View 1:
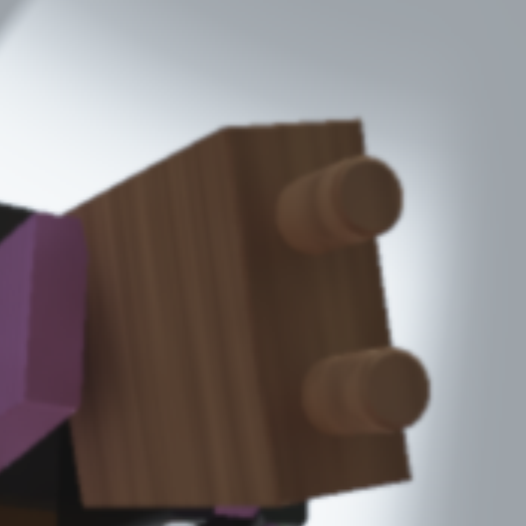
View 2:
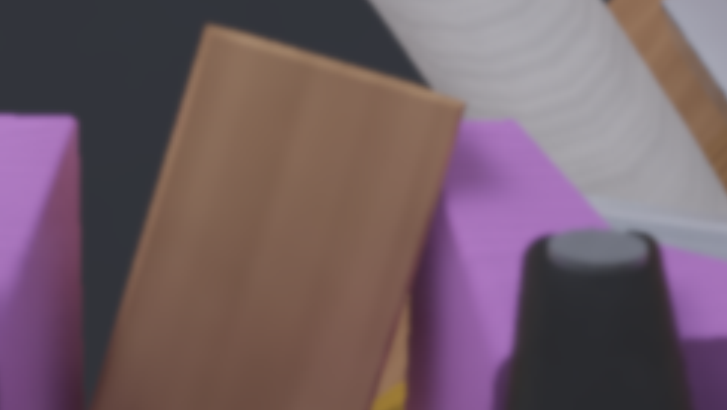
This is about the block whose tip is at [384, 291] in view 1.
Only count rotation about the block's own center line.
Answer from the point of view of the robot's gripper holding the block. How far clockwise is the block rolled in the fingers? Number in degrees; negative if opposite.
16

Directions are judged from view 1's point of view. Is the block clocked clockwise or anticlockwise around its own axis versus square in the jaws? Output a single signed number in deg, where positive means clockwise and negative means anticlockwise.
-16

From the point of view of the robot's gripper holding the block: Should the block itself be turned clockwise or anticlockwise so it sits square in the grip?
Anticlockwise
